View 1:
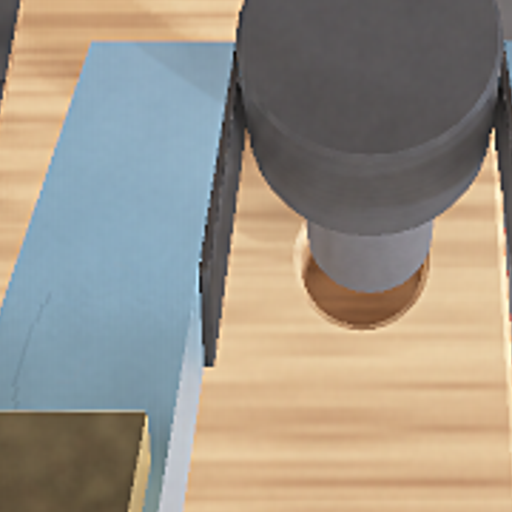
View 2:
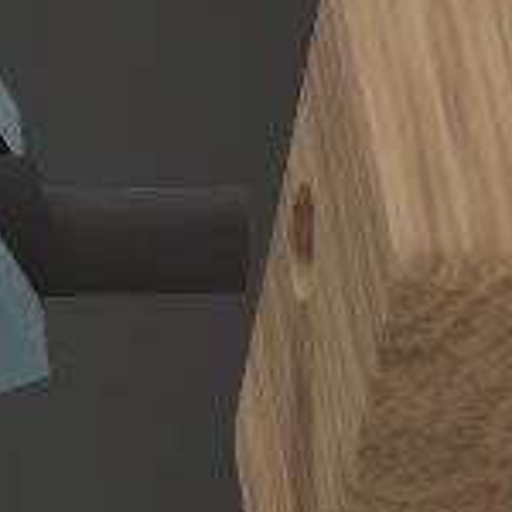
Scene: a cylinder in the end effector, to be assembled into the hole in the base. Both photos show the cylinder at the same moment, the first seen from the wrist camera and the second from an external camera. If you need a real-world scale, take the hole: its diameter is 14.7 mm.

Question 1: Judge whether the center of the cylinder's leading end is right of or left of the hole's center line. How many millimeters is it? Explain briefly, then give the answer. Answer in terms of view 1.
Leading end at (369, 226), hole at (361, 257)
Gap along the axis ≈ 8.0 mm
Pushed straight in, it lands at (369, 250)
Its miss has a component of 8.2 px right
Scale that way ≈ 8.43 px/mm
Offset = 8.2 / 8.43 = 1.0 mm
Answer: right, 1.0 mm

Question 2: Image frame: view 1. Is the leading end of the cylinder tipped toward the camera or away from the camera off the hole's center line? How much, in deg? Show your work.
Leading end at (369, 226)
30 mm back along its center line: (369, 104)
If it were straight, that would be at (369, 120)
The difference has a component of 15.4 px away from the camera
At about 9.93 px/mm, that's 15.4 / 9.93 = 1.6 mm
Its back end leans asin(1.6 / 30) = 3° that way, so its leading end points toward the camera
Answer: toward, 3°

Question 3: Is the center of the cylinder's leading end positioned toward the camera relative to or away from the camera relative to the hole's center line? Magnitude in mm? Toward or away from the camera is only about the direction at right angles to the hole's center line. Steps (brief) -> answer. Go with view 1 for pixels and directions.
View 1: leading end at (369, 226), hole at (361, 257)
View 2: leading end at (241, 239), hole at (302, 241)
Let g be the gap along the axis, d the offset away from view 1's camera, and s the offset to the right in view 1
s ≈ 1.0 mm
In view 1 it looks 3.2 mm out along the axis: 0.3 g + 0.95 d - 0.01 s = 3.2
In view 2 it looks 8.0 mm out along the axis: 0.98 g + 0.13 d + 0.14 s = 8.0
Solving: g = 7.9 mm, d = 0.9 mm
Answer: away, 0.9 mm
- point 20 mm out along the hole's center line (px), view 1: (360, 195)
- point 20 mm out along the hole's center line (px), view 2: (153, 238)
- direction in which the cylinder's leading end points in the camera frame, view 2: [1.00, -0.02, -0.05]
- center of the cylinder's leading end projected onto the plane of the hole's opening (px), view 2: (300, 241)

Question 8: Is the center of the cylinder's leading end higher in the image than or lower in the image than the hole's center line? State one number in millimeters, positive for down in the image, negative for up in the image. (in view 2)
0.0
